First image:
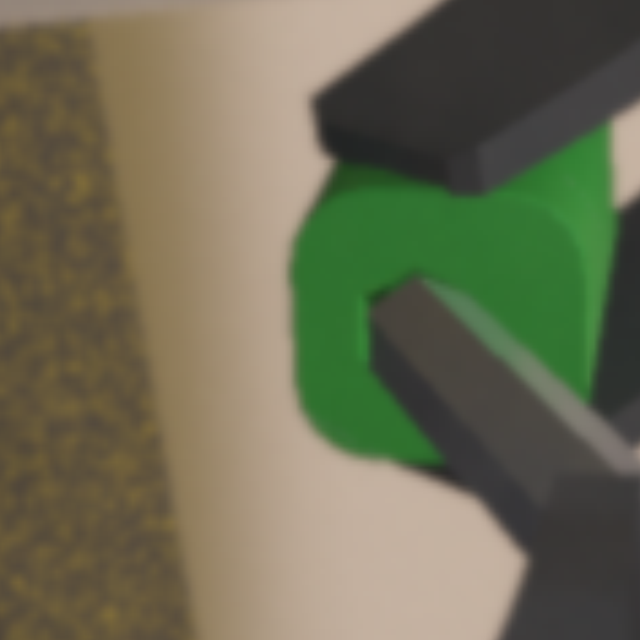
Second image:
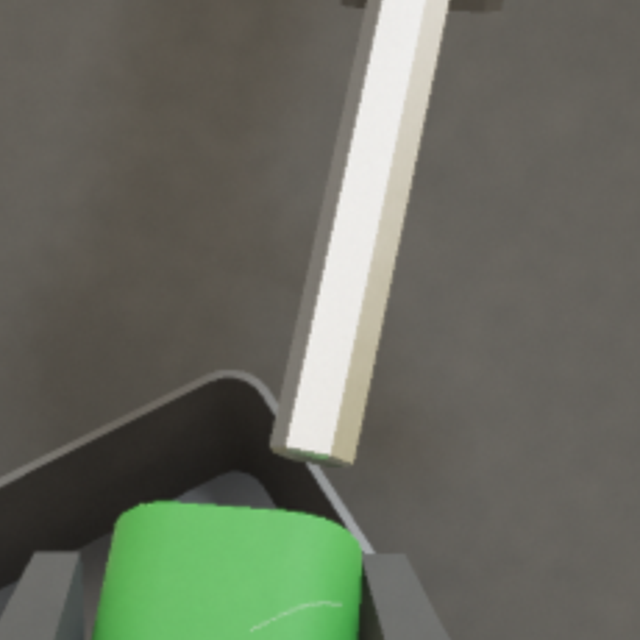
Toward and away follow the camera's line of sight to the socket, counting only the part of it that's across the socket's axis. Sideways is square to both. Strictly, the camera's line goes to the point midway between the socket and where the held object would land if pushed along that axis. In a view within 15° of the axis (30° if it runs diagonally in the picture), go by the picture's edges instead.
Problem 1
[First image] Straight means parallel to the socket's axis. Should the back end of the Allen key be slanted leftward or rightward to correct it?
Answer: It should be slanted leftward.

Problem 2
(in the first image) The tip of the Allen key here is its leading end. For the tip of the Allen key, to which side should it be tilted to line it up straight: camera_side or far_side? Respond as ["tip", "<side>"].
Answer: ["tip", "camera_side"]

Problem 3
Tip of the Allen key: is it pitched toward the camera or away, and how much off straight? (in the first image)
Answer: Away, 16°

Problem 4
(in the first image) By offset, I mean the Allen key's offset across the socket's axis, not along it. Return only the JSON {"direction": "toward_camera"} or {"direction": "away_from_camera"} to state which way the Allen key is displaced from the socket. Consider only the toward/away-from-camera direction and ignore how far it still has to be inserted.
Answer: {"direction": "toward_camera"}

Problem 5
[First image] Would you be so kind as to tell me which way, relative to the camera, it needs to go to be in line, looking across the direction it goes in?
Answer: Away from the camera
